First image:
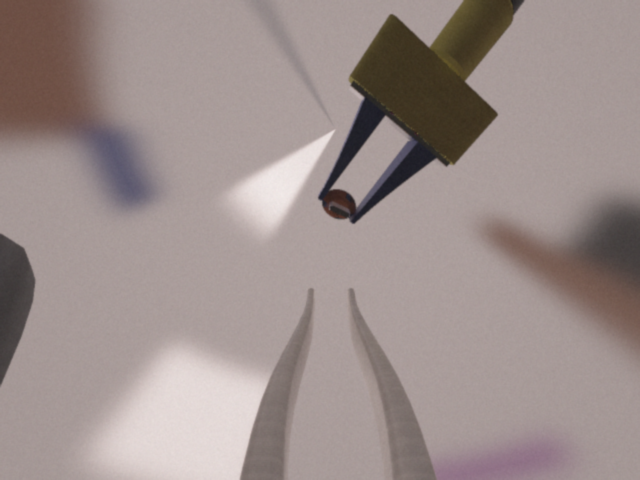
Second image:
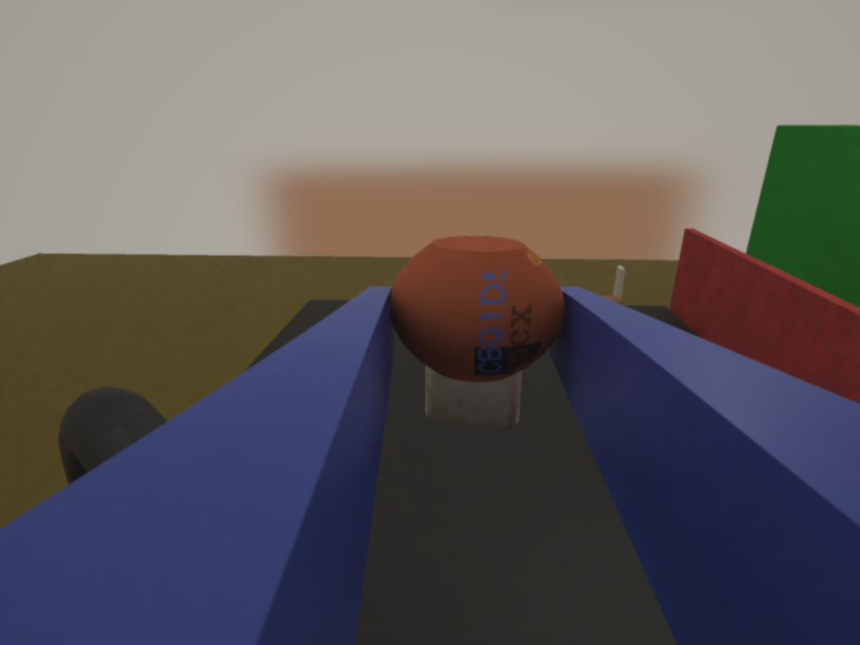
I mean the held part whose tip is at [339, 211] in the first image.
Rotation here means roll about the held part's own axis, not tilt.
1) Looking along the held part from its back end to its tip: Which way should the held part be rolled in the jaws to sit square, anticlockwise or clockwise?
Anticlockwise
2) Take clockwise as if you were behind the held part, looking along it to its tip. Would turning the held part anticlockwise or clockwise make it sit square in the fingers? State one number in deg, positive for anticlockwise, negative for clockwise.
10
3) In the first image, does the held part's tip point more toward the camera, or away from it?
Toward
